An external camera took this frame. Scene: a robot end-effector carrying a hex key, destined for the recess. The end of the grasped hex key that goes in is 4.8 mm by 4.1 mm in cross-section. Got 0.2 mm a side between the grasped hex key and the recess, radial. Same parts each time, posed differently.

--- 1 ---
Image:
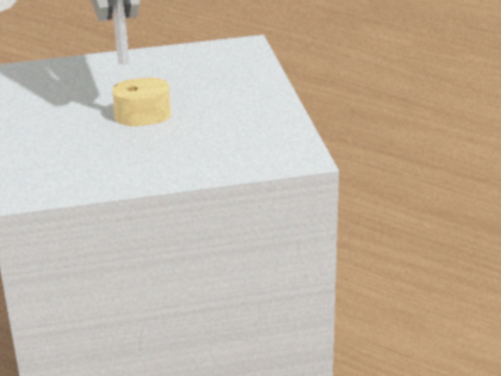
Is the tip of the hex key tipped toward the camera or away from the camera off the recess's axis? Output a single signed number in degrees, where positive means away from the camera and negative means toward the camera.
0
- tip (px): x=123, y=62
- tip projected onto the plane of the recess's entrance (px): x=125, y=89
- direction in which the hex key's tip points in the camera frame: [0.01, 0.77, 0.63]

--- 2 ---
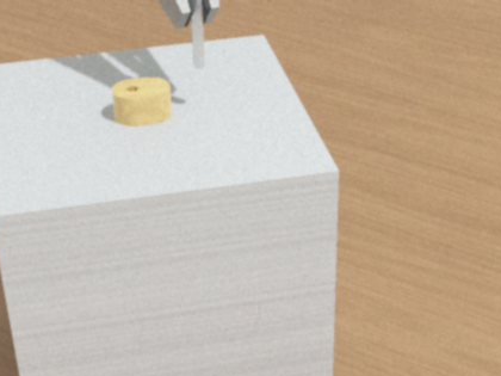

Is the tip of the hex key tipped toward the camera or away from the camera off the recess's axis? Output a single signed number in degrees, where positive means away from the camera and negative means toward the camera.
0
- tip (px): x=199, y=66
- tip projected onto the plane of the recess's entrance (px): x=200, y=81
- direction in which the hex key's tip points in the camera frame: [0.01, 0.77, 0.63]

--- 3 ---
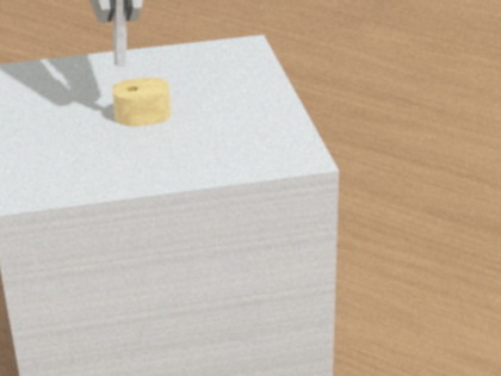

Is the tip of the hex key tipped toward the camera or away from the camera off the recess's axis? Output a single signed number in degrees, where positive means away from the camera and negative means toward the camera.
-1
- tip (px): x=120, y=65
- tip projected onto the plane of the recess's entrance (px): x=122, y=89
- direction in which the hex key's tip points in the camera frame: [-0.06, 0.79, 0.62]

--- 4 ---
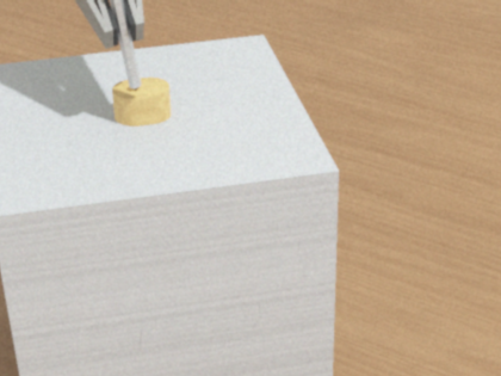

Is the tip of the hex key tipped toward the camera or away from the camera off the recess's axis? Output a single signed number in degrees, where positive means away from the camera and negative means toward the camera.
-6
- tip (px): x=135, y=86
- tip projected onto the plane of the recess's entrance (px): x=136, y=99
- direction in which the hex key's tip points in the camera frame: [0.15, 0.82, 0.56]

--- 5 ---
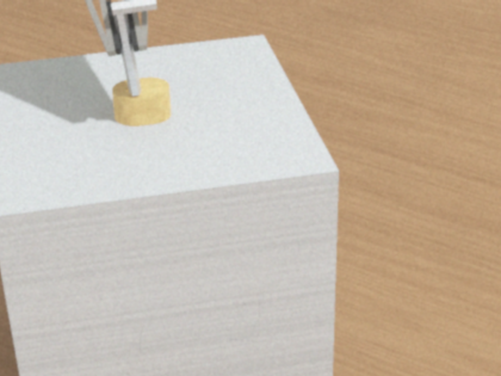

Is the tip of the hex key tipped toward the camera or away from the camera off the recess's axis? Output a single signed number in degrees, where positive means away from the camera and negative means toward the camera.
12
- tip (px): x=135, y=92
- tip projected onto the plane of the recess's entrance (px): x=135, y=95
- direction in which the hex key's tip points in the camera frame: [0.07, 0.62, 0.78]
